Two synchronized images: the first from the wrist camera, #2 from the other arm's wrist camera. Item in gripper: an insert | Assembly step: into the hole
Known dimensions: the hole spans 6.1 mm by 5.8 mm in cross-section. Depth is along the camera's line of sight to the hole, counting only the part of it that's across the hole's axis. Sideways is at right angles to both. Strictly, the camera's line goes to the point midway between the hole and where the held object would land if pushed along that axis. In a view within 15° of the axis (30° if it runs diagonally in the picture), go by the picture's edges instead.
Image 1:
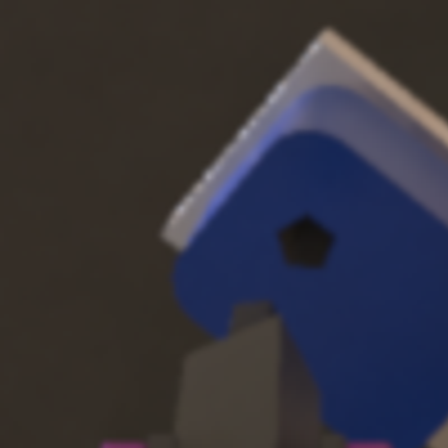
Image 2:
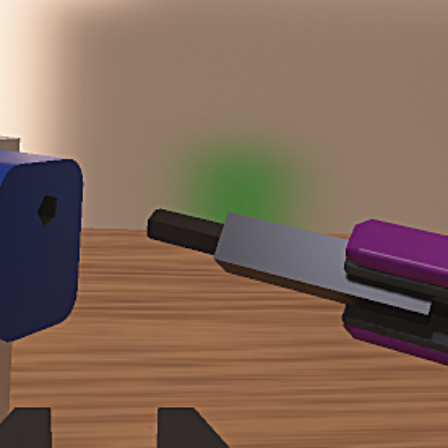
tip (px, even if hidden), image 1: x=255, y=322
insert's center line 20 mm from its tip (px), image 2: x=267, y=253
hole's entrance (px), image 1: x=305, y=243

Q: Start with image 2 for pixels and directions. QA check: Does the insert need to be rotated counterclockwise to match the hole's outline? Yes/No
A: Yes

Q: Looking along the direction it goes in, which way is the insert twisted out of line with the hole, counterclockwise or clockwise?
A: It's twisted 26° clockwise out of line.

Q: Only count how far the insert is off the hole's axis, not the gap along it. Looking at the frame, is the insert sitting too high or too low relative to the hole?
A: Too high

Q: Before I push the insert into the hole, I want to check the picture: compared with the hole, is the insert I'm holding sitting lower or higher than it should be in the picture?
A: higher
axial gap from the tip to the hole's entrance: 0.022 m
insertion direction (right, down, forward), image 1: [0.13, -0.33, 0.94]
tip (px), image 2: x=152, y=223
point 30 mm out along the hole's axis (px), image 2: x=195, y=237
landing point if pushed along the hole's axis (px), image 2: x=45, y=204
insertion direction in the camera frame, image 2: [-0.83, -0.15, 0.53]
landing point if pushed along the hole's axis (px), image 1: x=290, y=243

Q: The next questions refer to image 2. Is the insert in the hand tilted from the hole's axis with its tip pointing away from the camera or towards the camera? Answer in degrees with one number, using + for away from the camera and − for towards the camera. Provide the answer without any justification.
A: -7
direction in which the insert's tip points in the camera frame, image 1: [0.00, -0.30, 0.95]

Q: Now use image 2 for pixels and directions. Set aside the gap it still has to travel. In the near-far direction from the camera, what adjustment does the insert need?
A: Move it farther from the camera.

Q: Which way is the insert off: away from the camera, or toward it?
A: toward
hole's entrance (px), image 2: x=48, y=210
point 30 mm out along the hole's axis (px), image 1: x=259, y=353
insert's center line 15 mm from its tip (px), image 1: x=252, y=381
